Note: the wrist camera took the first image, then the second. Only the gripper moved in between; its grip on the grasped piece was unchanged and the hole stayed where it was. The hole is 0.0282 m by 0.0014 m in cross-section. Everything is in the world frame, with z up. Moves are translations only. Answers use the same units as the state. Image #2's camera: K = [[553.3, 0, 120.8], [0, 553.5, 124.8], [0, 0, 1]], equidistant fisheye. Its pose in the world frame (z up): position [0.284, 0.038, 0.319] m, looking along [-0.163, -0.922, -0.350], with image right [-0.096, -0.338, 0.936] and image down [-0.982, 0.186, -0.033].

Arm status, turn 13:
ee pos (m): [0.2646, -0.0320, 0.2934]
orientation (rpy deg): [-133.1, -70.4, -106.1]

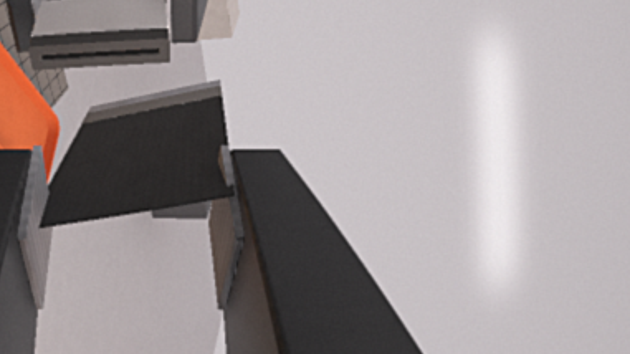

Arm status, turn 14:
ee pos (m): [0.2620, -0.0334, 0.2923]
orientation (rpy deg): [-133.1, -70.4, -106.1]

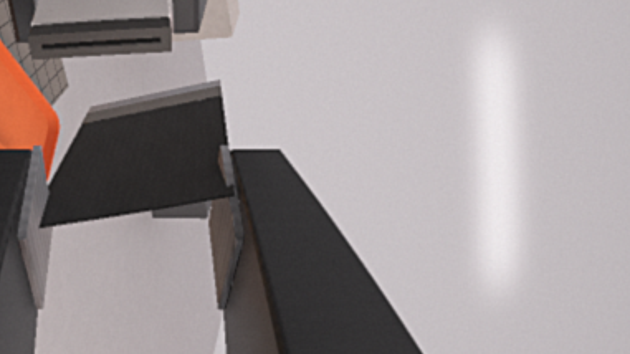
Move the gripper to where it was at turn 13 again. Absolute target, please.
[0.2646, -0.0320, 0.2934]

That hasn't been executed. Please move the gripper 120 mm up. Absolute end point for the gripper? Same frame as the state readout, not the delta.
[0.2620, -0.0334, 0.4123]

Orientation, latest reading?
[-133.1, -70.4, -106.1]
